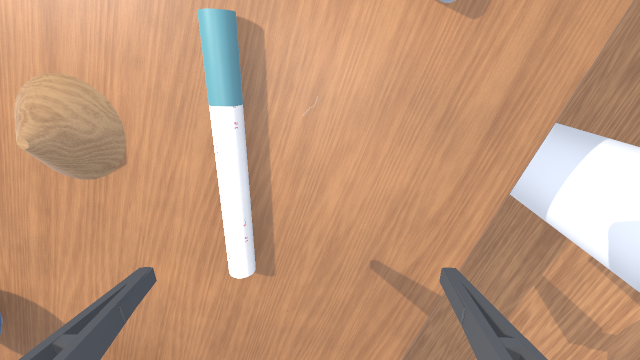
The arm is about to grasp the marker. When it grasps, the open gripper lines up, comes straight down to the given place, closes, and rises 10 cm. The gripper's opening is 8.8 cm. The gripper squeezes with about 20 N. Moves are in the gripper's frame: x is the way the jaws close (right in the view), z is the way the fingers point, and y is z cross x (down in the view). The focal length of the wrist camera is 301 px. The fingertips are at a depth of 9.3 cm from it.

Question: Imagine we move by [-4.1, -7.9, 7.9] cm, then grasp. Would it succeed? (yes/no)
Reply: yes
